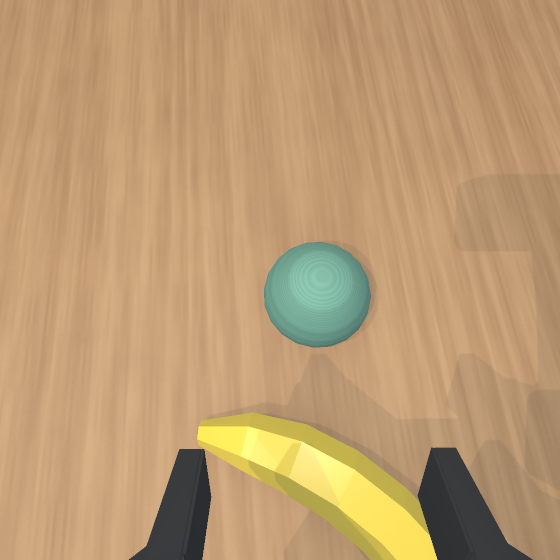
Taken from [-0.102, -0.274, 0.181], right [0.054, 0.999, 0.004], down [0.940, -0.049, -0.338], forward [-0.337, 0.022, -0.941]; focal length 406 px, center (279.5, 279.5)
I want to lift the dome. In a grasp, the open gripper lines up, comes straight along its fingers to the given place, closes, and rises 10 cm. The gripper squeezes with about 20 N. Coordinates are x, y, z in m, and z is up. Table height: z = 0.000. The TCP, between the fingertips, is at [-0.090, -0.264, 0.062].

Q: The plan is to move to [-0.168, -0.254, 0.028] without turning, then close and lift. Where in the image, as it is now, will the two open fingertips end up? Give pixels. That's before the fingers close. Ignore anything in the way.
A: [247, 252] and [386, 252]

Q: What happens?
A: It slips out of the fingers as they lift.

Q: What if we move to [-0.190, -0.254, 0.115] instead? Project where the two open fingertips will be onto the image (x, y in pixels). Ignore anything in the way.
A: [221, 9] and [471, 9]

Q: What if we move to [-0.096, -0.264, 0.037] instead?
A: [220, 446] and [394, 445]

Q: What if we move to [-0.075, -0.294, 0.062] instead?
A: [88, 549] and [316, 547]

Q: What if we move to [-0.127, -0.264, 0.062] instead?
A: [208, 335] and [401, 334]

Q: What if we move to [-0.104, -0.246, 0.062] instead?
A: [275, 412] and [480, 411]

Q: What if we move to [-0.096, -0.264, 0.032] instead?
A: [223, 445] and [390, 444]

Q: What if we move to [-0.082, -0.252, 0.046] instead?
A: [259, 493] and [451, 492]

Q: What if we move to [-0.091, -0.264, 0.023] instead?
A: [226, 457] and [385, 456]
